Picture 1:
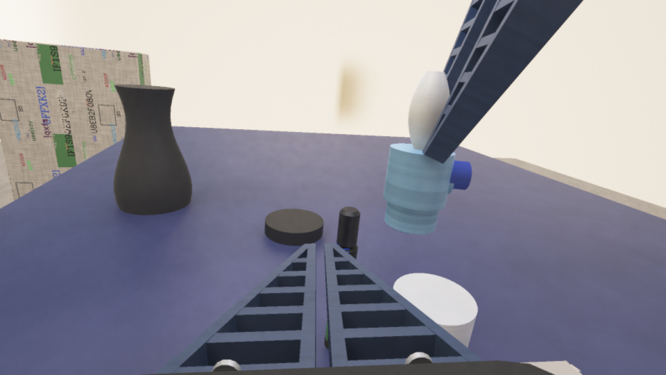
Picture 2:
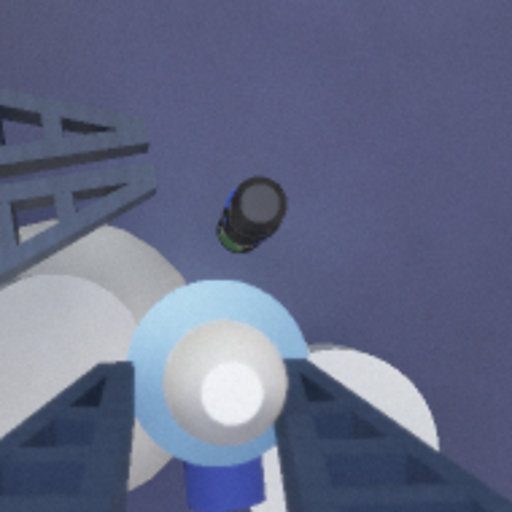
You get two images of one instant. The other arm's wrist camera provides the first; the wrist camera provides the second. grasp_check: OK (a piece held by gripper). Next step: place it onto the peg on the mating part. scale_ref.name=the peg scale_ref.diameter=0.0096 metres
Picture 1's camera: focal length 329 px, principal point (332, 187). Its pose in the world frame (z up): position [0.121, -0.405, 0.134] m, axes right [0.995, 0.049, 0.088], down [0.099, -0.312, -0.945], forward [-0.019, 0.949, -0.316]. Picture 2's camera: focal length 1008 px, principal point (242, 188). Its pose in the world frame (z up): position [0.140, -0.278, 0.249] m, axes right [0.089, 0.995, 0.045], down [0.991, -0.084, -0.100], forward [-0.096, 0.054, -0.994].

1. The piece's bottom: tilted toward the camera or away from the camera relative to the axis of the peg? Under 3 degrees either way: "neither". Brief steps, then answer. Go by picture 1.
If it were straight, the piece would be seen about 67° from end-on
It's seen about 69° from end-on
Its tail end leans 69 - 67 = 2° away from the camera, so its bottom points toward the camera
Final answer: neither

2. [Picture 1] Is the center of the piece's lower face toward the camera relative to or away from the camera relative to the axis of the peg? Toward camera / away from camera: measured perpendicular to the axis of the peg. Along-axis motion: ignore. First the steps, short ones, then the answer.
Bottom at (409, 224), peg at (350, 209)
Gap along the axis ≈ 0.5 mm
Pushed straight on, it lands at (409, 225)
Its miss has a component of 6.5 px toward the camera
Scale that way ≈ 0.87 px/mm
Offset = 6.5 / 0.87 = 7.5 mm
Final answer: toward
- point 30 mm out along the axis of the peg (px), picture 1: (357, 144)
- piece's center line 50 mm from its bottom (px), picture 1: (430, 102)
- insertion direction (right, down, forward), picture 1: [-0.09, 0.94, 0.32]
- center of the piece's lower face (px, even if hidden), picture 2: (208, 357)
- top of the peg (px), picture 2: (259, 203)
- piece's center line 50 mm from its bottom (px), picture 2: (226, 384)
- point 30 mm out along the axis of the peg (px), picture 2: (273, 185)
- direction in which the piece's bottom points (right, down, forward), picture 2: [-0.08, 0.10, 0.99]
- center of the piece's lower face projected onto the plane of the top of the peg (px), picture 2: (208, 357)
